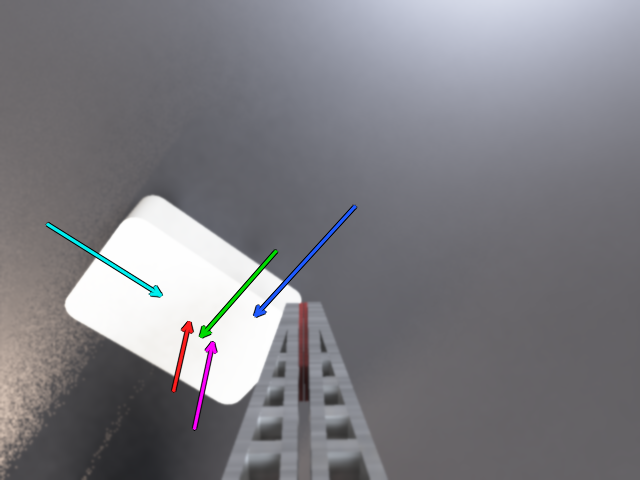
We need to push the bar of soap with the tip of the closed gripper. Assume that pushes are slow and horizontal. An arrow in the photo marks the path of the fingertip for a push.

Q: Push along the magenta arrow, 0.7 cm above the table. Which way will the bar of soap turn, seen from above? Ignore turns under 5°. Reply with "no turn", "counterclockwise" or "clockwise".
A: counterclockwise
